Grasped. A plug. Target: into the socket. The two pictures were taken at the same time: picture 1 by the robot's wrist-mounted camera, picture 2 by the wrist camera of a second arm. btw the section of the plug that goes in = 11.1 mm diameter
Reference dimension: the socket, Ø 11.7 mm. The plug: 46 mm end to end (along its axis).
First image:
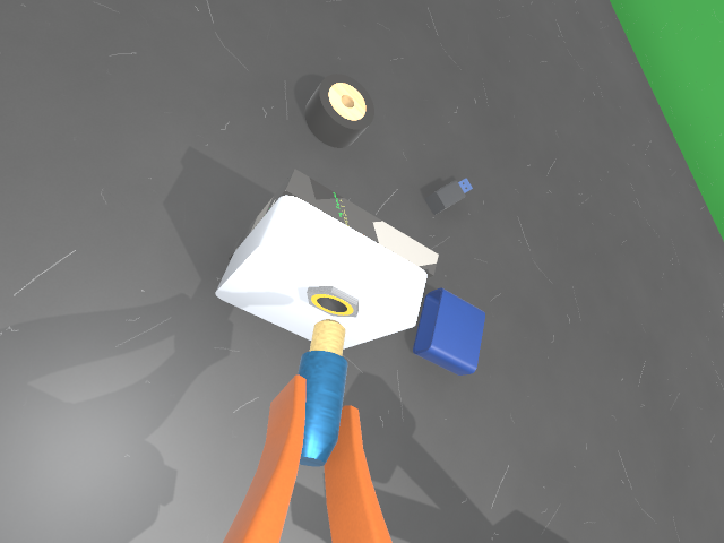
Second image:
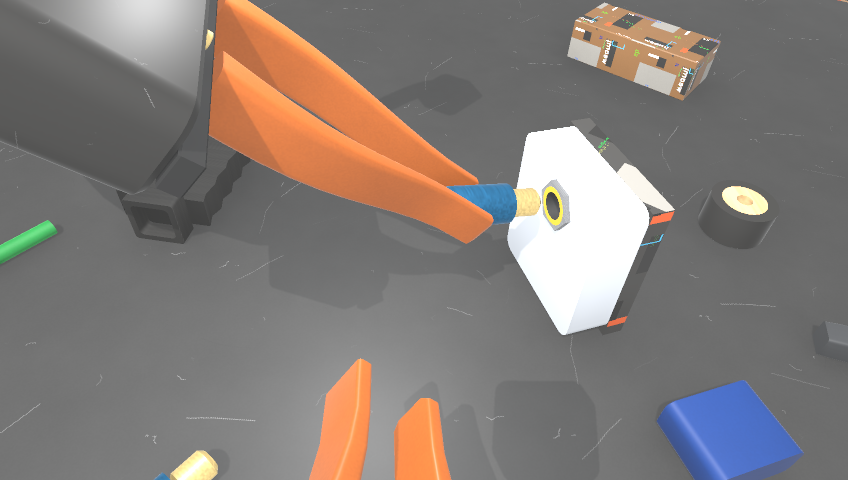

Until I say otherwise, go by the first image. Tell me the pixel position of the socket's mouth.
(332, 304)
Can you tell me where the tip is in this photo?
(330, 324)
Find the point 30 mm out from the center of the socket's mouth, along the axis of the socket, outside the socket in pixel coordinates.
(305, 383)
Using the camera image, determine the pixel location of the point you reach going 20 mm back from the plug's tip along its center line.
(321, 378)
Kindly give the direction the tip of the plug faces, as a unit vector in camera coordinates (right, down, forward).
[0.12, -0.81, 0.58]
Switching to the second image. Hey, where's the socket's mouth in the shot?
(552, 205)
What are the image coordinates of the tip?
(534, 201)
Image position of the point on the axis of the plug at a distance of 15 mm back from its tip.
(503, 203)
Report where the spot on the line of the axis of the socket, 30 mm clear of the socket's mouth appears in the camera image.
(485, 219)
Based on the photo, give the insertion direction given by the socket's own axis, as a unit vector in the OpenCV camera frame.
[0.95, -0.19, 0.26]
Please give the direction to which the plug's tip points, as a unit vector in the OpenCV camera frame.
[0.90, -0.08, 0.44]
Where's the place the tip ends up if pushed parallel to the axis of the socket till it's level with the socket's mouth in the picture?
(555, 197)
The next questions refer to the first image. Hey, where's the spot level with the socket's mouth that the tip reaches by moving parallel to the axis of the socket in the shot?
(337, 302)
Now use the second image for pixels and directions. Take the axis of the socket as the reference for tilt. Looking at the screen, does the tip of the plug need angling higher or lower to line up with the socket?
Higher
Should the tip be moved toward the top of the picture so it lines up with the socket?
No
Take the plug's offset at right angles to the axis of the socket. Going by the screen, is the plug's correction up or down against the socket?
The correction is down on the screen.
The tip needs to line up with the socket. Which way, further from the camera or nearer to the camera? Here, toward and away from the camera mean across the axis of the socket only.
Further
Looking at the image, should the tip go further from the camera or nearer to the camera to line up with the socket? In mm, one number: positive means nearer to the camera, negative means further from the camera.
-3
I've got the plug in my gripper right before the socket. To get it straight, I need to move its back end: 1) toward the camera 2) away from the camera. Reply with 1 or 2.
2
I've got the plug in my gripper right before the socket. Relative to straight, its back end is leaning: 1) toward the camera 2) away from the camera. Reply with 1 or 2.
1
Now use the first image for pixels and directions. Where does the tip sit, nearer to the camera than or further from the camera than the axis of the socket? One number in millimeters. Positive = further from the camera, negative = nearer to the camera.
-4
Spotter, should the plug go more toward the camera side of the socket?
No
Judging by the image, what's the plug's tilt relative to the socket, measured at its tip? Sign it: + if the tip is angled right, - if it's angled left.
-7.6°
